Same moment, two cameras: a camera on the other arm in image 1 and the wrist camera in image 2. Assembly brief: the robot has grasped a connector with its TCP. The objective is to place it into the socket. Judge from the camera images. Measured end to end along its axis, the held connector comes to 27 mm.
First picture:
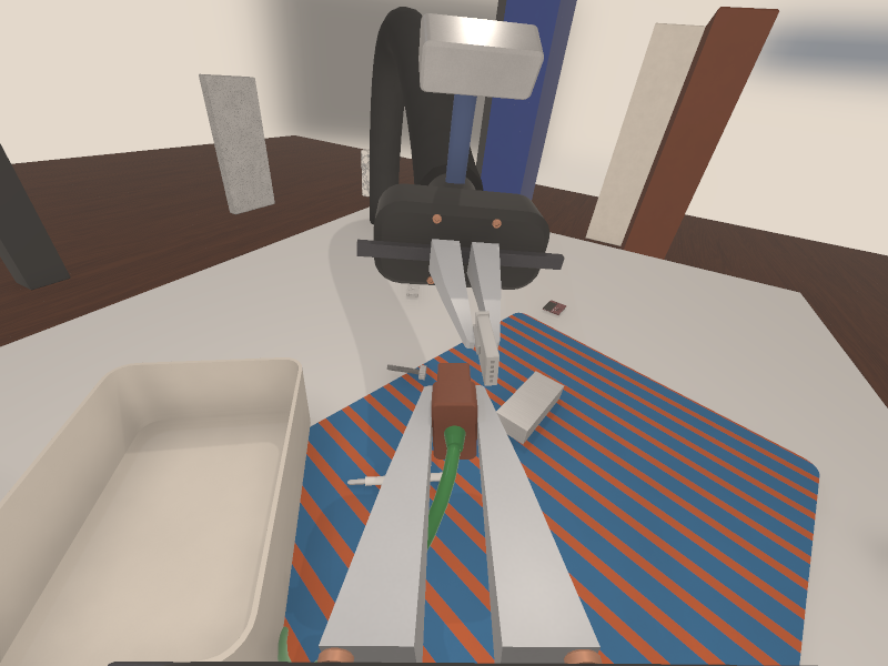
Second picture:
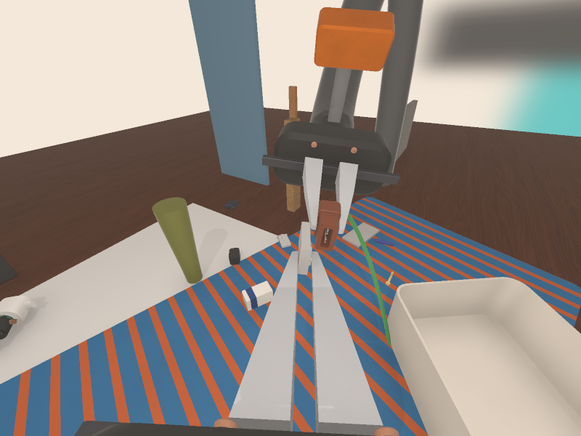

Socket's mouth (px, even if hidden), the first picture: (454, 387)
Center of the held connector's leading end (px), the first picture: (491, 371)
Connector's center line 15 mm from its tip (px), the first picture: (485, 345)
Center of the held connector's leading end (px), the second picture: (304, 232)
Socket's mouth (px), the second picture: (326, 238)
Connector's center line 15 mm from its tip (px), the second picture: (304, 247)
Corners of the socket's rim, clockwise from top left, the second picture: (324, 228), (333, 229), (328, 247), (319, 246)
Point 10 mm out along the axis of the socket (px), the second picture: (325, 249)
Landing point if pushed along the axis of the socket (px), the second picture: (304, 229)
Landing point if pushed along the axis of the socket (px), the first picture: (492, 376)
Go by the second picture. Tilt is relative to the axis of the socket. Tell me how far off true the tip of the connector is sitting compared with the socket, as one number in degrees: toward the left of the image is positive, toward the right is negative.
5°
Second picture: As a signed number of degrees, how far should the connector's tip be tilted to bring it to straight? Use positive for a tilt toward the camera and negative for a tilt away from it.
+9°
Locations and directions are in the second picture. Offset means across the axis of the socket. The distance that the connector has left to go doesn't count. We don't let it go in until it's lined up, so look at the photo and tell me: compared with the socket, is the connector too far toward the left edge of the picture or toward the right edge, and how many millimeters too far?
Toward the left edge, 13.8 mm
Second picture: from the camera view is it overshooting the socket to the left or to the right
to the left
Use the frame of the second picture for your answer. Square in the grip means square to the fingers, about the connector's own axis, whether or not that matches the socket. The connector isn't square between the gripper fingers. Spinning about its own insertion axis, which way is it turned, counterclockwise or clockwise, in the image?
clockwise
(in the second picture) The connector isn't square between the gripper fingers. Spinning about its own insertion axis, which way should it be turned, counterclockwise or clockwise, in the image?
counterclockwise
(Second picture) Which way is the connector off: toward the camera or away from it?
Toward the camera, 5.8 mm.
